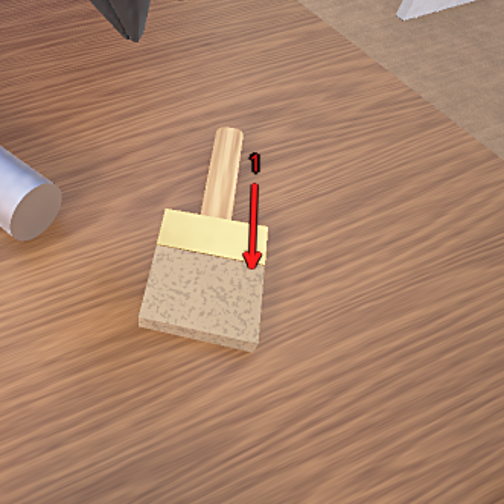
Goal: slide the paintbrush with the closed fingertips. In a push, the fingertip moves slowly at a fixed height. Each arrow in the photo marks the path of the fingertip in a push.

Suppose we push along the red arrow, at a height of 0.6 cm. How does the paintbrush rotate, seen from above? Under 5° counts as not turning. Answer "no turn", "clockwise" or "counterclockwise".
clockwise
